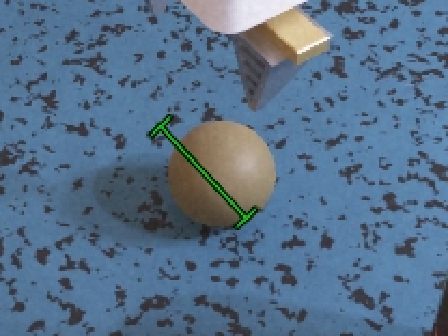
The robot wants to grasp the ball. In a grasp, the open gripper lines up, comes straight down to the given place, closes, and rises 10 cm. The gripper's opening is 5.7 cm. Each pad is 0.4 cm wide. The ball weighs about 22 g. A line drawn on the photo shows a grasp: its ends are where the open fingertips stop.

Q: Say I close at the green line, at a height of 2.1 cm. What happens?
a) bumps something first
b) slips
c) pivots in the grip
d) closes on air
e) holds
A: e
